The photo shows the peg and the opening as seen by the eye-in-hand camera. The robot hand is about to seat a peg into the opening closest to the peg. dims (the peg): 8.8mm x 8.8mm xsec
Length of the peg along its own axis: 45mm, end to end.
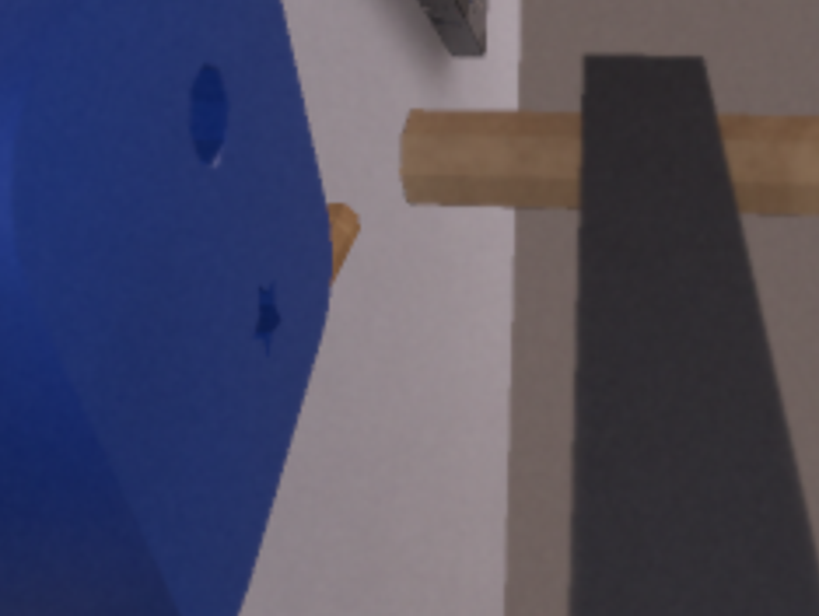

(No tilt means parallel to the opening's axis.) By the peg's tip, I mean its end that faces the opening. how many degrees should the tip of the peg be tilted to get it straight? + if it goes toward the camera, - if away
+4°
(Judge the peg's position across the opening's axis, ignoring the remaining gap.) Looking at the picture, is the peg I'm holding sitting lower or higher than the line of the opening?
lower
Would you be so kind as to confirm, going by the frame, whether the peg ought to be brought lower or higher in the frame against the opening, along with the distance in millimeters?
Higher, 3.7 mm
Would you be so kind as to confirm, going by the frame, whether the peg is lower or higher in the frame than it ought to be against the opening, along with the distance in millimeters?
Lower, 3.7 mm
